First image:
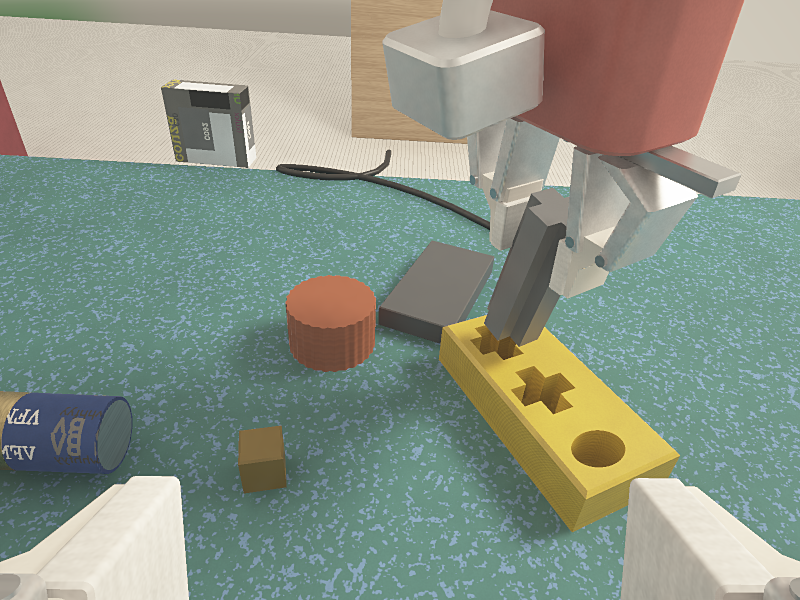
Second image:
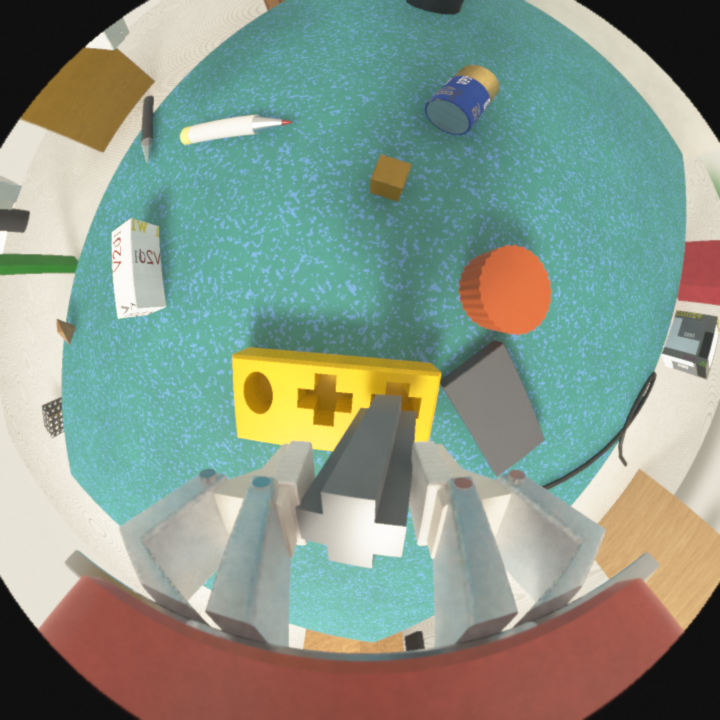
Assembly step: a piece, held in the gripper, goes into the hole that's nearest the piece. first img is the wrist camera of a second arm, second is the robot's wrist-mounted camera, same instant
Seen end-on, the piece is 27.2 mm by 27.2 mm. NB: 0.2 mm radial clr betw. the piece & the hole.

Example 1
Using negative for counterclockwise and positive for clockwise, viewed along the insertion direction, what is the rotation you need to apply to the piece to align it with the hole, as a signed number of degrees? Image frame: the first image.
+5°
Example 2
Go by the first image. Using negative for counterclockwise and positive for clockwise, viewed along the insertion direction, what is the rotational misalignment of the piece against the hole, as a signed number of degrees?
-5°
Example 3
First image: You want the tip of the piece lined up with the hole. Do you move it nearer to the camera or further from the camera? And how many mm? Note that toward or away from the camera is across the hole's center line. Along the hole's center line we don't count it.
further, 3 mm
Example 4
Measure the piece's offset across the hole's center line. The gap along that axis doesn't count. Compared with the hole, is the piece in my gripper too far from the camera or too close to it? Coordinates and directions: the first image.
It's too close to the camera.
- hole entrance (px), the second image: (395, 406)
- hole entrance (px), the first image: (498, 340)
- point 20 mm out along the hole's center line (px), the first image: (504, 310)
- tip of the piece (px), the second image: (387, 421)
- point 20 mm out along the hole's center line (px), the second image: (400, 422)
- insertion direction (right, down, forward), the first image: [-0.05, 0.80, 0.59]
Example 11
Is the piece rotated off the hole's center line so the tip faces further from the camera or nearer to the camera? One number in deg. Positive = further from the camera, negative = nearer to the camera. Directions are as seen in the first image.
9
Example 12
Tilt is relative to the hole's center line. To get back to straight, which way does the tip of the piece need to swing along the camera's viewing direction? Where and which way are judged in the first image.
Toward the camera
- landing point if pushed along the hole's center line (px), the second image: (385, 409)
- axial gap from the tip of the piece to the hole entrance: 15 mm
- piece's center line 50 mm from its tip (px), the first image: (544, 251)
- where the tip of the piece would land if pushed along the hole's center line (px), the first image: (507, 345)
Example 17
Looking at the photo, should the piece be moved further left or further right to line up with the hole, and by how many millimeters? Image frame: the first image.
Further left, 5 mm
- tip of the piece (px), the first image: (512, 323)
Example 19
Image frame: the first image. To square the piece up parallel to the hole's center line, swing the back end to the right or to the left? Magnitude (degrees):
left, 8°
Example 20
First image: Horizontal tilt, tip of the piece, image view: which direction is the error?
Left
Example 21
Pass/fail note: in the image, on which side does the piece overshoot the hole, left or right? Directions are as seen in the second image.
Left
